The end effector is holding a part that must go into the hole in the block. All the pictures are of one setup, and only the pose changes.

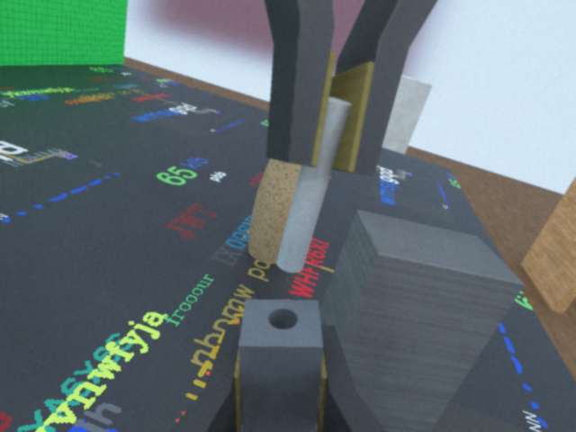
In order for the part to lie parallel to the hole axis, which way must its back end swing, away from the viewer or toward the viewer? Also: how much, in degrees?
Toward, 2.4°
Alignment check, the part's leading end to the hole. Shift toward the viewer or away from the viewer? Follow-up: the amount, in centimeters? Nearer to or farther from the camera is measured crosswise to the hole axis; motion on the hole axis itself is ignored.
Away, 0.07 cm
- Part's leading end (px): x=289, y=264
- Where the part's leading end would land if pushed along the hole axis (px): x=287, y=320

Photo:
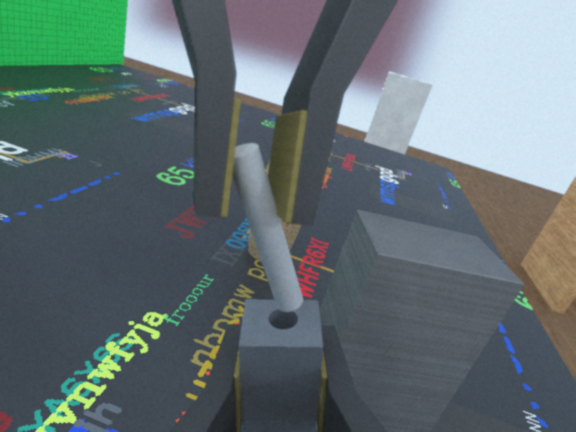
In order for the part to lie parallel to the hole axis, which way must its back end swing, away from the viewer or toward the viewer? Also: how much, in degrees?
Away, 2.5°
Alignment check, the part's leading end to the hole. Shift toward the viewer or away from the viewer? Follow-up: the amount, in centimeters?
Away, 0.49 cm
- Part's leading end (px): x=289, y=301
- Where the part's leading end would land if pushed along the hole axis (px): x=288, y=333

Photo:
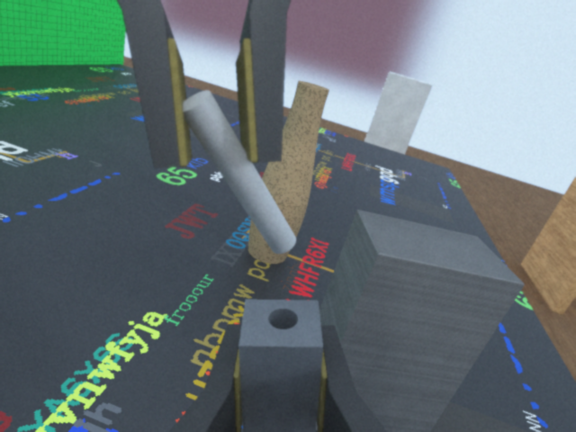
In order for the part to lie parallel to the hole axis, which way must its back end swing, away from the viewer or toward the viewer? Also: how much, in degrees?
Away, 13.7°
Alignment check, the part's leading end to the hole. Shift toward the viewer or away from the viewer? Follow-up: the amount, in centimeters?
Toward, 0.15 cm
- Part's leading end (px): x=283, y=243
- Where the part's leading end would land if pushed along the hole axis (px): x=282, y=314

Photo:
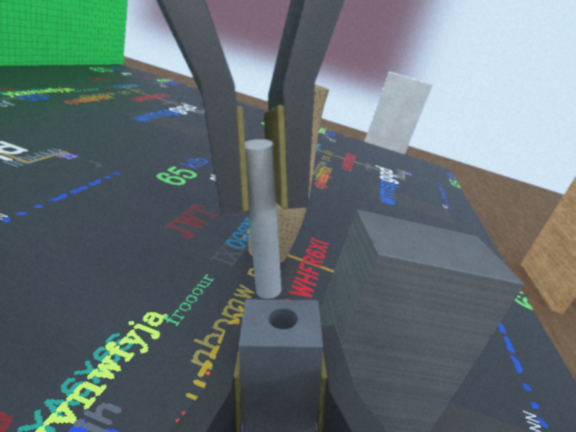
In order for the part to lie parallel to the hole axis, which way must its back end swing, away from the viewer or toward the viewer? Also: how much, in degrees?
Away, 0.9°
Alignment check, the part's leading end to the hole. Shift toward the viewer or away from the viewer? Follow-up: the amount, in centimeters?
Toward, 0.23 cm
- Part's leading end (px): x=268, y=290
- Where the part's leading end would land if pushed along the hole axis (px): x=268, y=312

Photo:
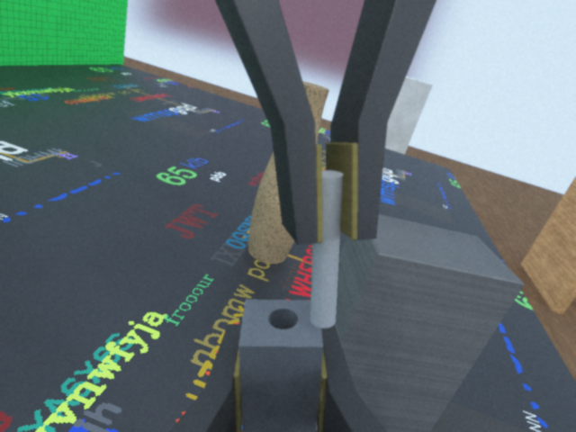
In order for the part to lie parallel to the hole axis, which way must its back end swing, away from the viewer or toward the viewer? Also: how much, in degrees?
Toward, 6.6°
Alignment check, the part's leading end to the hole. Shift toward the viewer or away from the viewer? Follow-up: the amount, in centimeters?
Away, 0.02 cm
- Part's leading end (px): x=323, y=320
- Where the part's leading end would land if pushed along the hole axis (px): x=322, y=321
